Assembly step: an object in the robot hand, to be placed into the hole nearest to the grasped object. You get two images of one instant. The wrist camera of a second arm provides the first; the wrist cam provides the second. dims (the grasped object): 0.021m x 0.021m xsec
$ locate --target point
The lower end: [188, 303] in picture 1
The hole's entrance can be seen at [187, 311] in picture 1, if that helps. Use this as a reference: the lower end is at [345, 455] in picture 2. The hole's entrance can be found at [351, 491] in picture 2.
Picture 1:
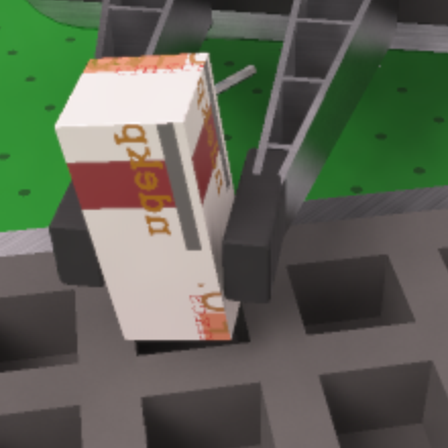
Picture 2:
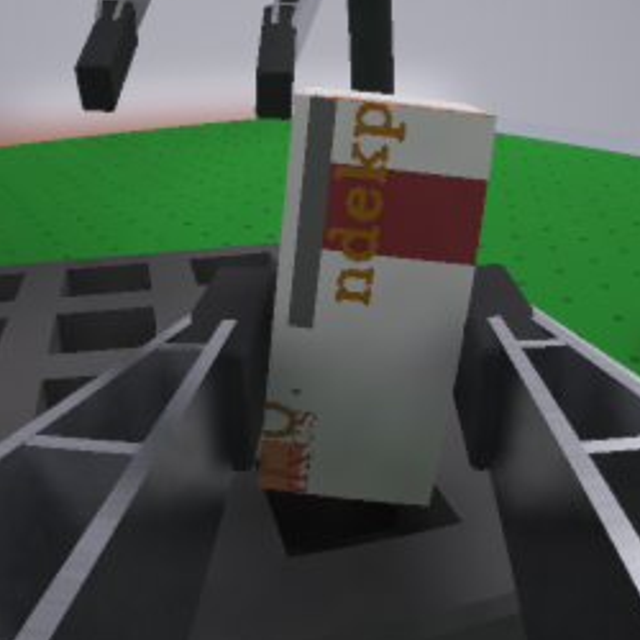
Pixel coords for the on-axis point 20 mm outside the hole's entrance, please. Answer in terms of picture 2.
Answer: [352, 359]
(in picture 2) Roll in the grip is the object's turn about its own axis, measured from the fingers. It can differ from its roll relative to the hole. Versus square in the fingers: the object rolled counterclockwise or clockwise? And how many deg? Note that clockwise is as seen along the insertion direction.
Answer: 0.1° counterclockwise
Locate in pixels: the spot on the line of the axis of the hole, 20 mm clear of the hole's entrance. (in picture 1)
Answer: [180, 231]
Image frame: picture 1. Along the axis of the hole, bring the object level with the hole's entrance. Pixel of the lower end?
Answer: [189, 319]
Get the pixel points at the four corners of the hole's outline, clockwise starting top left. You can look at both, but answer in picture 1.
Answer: [128, 283], [234, 271], [250, 342], [136, 356]
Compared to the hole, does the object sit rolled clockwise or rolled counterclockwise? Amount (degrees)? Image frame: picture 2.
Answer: 18.1° clockwise
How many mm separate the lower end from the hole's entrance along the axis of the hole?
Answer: 4.4 mm
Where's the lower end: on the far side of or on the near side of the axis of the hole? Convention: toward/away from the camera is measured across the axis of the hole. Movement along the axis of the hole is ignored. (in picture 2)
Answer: Far side
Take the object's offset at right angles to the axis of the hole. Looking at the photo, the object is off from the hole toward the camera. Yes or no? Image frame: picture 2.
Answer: No
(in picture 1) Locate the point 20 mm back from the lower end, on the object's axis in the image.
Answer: [167, 222]
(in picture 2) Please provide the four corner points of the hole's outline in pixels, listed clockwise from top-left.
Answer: [253, 459], [400, 436], [462, 522], [287, 557]
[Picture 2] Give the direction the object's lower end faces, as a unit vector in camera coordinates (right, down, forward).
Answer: [-0.09, 0.97, 0.20]
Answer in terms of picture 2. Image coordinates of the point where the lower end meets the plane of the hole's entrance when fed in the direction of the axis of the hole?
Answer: [345, 481]
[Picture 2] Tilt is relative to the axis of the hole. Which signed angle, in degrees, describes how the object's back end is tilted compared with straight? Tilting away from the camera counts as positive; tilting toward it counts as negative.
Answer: +2.0°
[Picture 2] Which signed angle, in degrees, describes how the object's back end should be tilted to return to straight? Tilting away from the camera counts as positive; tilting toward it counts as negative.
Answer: -2.0°
